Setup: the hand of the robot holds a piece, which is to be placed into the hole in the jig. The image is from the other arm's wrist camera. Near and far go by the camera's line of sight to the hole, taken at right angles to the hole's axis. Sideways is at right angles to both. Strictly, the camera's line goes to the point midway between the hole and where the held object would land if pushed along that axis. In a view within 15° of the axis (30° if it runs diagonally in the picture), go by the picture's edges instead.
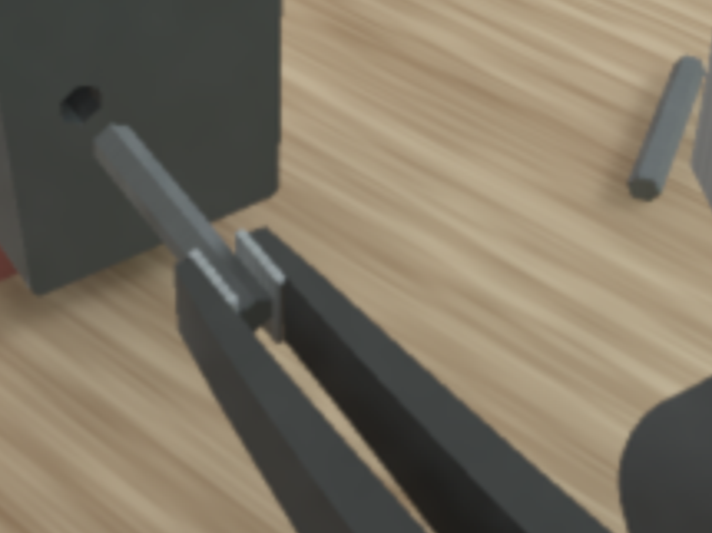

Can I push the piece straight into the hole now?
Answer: Yes. It's lined up and straight, so push it straight in.

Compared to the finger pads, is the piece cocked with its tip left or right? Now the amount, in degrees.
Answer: 0.0°
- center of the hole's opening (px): (81, 104)
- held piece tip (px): (110, 140)
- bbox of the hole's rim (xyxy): [60, 85, 101, 123]
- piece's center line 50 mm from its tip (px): (244, 304)
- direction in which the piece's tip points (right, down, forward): [-0.51, -0.60, 0.62]
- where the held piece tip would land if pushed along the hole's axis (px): (81, 104)
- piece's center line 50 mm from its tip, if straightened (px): (244, 303)
